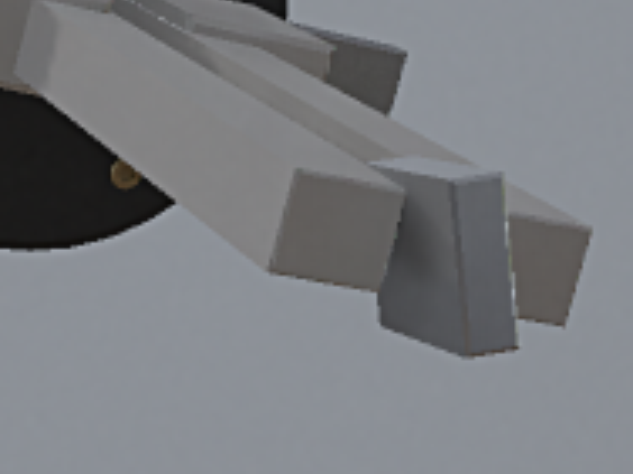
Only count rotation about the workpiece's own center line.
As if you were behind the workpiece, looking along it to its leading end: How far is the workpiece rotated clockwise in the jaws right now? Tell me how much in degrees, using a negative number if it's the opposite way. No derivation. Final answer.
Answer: +18
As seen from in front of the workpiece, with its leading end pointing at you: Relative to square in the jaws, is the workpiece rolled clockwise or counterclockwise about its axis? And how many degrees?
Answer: Counterclockwise, 18°
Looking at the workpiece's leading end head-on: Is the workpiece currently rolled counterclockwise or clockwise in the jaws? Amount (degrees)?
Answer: Counterclockwise, 18°
